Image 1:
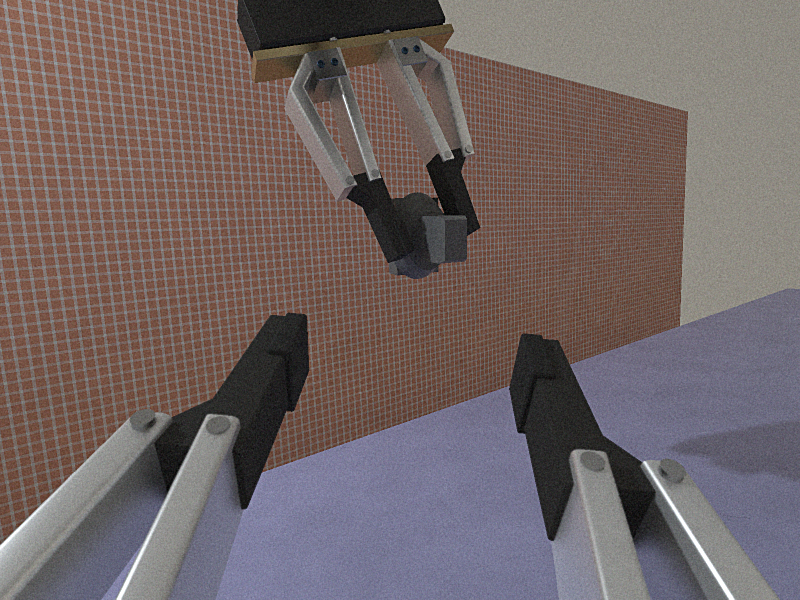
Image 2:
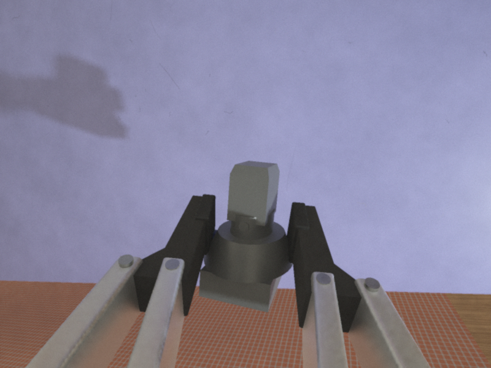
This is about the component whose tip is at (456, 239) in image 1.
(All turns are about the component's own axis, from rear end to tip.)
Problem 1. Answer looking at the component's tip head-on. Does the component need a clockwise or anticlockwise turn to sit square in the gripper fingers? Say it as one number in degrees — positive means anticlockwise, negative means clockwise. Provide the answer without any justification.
13.6
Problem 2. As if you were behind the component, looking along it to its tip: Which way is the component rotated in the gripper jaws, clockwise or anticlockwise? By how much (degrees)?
13.6° anticlockwise
